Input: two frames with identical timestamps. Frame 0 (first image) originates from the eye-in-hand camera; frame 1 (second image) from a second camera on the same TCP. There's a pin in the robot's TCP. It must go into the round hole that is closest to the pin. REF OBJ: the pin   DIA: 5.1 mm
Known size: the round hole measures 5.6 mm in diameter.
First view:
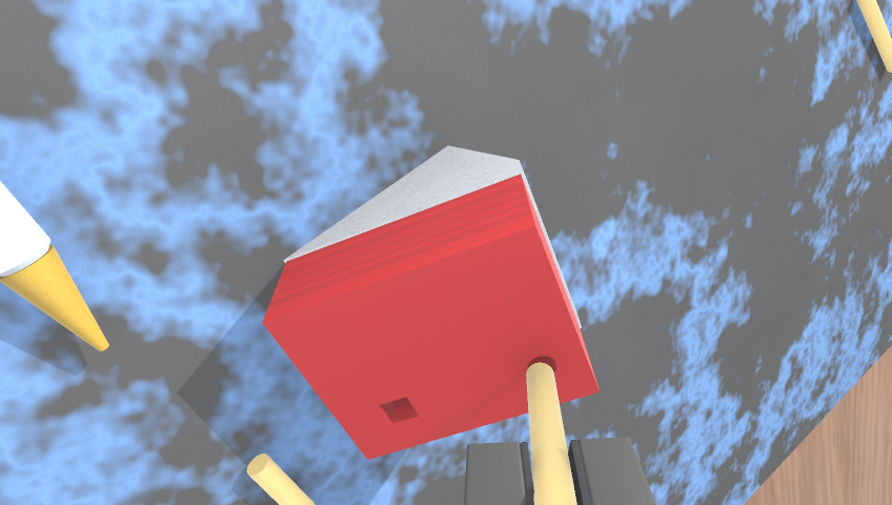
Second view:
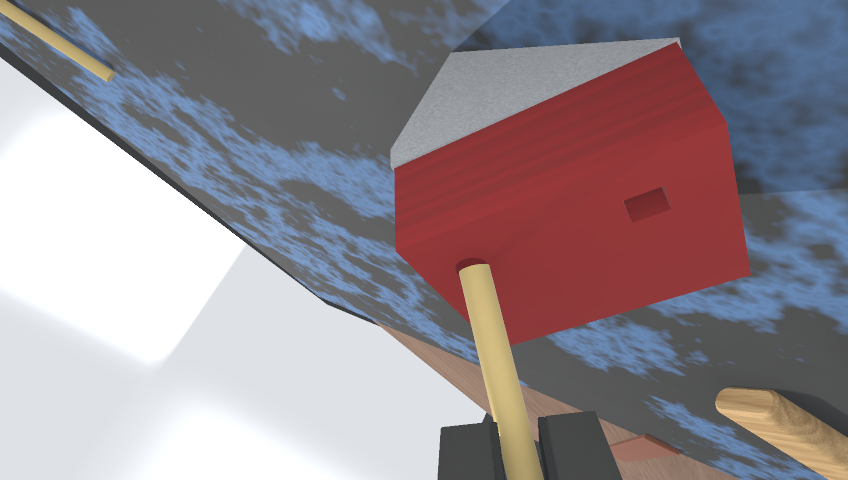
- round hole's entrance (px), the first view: (542, 367)
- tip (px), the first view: (540, 375)
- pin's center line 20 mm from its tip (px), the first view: (546, 432)
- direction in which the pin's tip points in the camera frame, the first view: [0.10, -0.20, 0.97]
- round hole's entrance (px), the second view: (471, 267)
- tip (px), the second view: (474, 269)
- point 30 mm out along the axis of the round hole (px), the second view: (493, 452)
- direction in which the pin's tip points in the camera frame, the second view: [-0.21, -0.92, 0.33]
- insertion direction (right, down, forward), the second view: [-0.05, -0.77, 0.64]
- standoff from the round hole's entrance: 1 mm
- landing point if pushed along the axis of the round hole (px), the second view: (473, 263)
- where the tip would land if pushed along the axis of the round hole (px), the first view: (539, 371)
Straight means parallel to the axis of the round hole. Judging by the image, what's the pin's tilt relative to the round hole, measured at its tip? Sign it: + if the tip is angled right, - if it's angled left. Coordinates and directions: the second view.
-6°
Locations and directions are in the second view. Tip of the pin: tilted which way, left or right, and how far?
6° to the left
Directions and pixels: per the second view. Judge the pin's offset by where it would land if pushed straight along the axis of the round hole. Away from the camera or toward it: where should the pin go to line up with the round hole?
Away from it
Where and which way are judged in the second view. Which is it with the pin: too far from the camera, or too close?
Too close to the camera, 1 mm.
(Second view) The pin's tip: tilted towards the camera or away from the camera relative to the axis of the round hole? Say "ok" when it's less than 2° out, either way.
towards
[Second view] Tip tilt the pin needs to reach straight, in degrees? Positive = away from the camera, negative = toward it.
+21°
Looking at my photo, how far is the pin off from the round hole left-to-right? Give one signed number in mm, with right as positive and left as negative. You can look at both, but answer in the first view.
-1 mm
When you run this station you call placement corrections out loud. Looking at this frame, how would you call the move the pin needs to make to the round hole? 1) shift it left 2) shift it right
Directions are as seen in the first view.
2
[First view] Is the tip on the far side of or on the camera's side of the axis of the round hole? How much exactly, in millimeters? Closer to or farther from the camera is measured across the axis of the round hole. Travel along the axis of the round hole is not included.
1 mm to the far side
